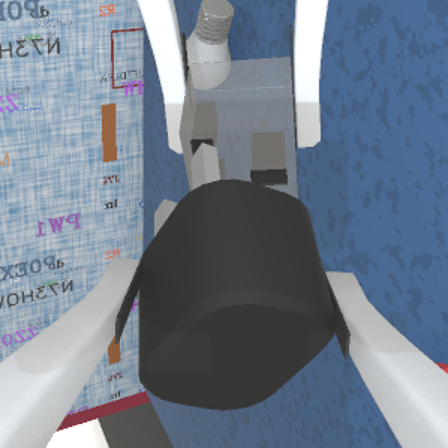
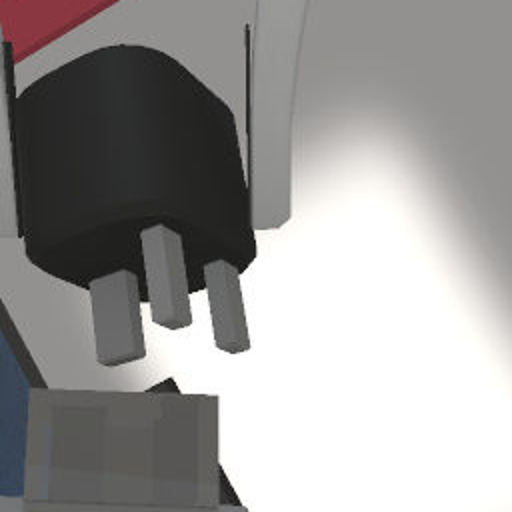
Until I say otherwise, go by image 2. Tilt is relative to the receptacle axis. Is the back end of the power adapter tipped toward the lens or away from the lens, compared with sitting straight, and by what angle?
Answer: Away from the lens, 2°

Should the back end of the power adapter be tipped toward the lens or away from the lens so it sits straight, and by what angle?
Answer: Toward the lens, 2°

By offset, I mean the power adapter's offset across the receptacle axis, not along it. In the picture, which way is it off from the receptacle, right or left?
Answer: right

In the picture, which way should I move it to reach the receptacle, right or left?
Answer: left

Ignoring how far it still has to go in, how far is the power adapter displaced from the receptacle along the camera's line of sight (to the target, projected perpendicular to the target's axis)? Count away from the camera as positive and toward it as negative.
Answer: -5.3 mm

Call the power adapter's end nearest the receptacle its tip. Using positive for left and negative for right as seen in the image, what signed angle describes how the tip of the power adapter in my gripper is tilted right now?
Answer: -8°

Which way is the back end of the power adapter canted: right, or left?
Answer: It's canted left.

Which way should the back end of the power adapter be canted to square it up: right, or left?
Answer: It should be canted right.
